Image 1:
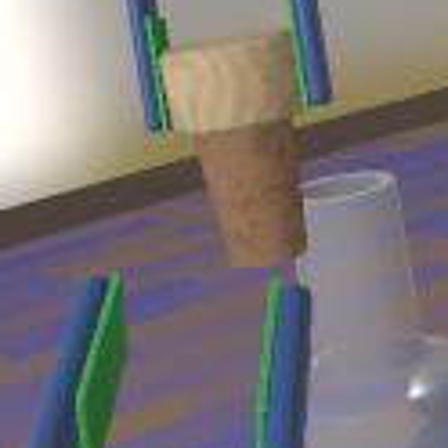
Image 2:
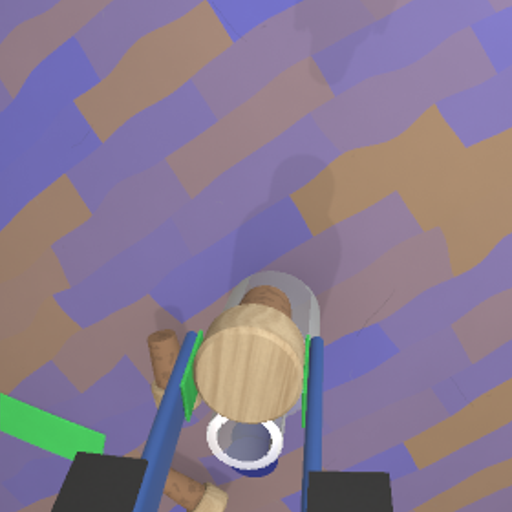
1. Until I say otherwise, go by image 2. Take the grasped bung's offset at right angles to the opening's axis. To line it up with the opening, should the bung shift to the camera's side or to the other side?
the other side
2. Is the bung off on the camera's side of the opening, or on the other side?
the camera's side
